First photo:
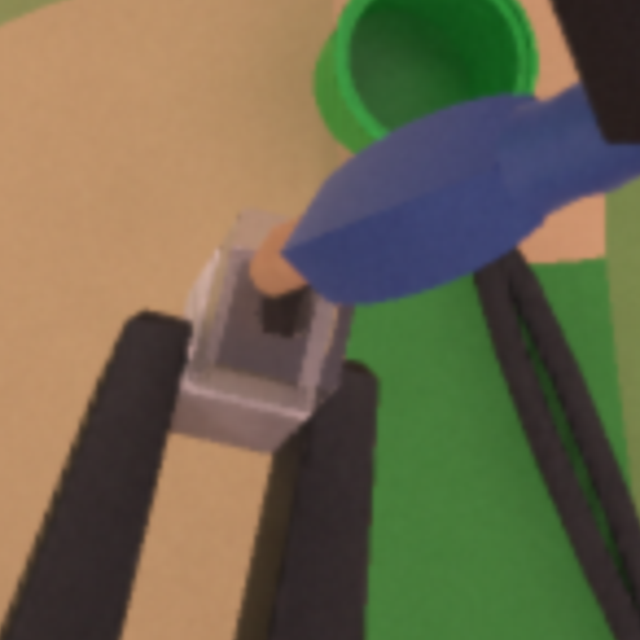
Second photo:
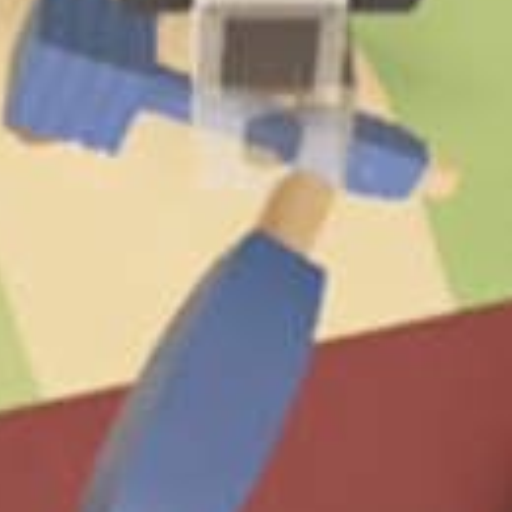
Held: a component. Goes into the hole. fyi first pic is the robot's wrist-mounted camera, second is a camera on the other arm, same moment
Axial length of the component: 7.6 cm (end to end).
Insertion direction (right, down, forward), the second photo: [0.00, -0.77, 0.64]

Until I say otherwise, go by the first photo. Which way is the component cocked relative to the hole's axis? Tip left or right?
Left

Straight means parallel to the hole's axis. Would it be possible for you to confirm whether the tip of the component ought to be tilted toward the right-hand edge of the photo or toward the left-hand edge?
It ought to be tilted toward the right-hand edge.

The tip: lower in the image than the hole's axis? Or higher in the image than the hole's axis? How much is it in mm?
Higher, 1.9 mm

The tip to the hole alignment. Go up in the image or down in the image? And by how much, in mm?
Down, 1.9 mm
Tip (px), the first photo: [275, 260]
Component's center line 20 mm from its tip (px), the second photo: [187, 439]
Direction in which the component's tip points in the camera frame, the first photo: [-0.78, 0.31, 0.54]
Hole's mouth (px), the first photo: [289, 297]
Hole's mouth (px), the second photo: [273, 142]
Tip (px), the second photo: [305, 189]
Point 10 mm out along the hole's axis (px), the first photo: [319, 258]

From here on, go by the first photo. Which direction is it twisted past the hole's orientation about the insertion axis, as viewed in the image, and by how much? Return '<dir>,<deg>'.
clockwise,20
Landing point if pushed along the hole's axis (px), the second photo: [303, 154]

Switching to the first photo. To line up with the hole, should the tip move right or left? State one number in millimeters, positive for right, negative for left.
+2.0
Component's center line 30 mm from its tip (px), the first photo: [538, 158]
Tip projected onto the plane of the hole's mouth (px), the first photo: [267, 271]
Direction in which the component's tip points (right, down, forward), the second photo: [0.43, -0.74, 0.52]

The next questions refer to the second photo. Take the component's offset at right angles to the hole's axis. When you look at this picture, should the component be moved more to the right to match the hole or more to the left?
left
